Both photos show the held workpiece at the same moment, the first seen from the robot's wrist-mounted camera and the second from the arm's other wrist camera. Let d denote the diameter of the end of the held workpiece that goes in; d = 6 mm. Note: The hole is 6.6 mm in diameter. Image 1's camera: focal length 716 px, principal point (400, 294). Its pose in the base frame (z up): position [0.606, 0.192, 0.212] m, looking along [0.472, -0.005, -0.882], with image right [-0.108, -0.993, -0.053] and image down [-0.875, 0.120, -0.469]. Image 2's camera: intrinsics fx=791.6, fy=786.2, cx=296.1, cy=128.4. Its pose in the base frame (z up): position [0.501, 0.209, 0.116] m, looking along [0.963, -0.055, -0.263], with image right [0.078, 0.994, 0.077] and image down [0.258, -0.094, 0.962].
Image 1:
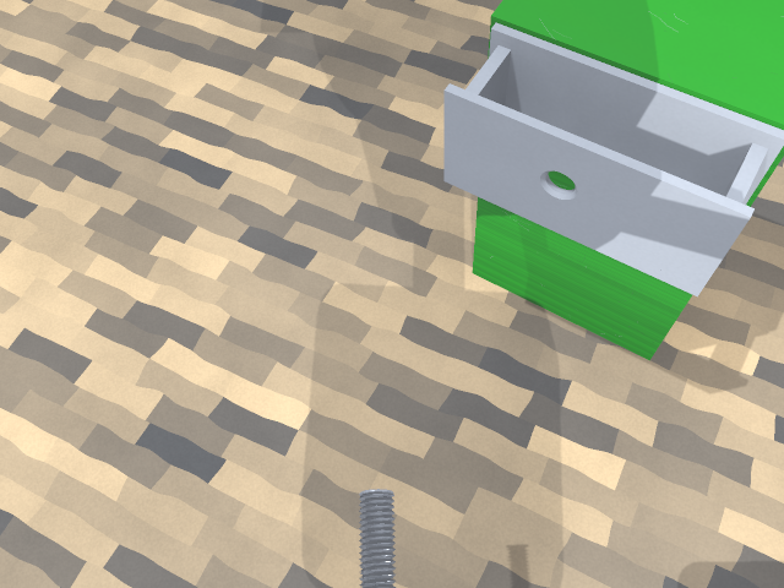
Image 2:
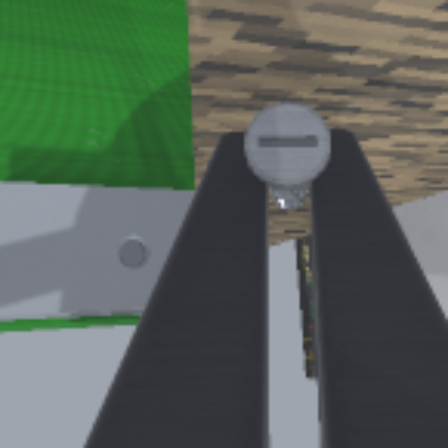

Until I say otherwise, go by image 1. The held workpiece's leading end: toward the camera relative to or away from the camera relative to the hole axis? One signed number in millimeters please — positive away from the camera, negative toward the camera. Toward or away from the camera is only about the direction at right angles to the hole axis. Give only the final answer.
+0.1
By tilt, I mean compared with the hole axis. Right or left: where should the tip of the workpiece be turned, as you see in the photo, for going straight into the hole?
right
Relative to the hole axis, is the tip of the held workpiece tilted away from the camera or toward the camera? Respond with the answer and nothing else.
away
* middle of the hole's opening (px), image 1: (558, 185)
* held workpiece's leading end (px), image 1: (376, 492)
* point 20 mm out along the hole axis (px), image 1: (513, 258)
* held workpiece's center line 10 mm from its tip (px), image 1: (377, 555)
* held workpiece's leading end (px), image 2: (288, 193)
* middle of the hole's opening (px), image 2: (134, 252)
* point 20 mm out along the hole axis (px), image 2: (168, 240)
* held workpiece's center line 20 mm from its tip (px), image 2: (288, 165)
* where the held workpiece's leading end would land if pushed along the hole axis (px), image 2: (129, 250)
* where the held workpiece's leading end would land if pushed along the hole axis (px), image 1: (563, 189)
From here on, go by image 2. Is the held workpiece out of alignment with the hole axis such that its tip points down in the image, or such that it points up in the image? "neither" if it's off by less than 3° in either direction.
down
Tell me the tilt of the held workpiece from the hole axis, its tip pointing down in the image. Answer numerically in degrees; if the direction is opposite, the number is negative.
+11.0
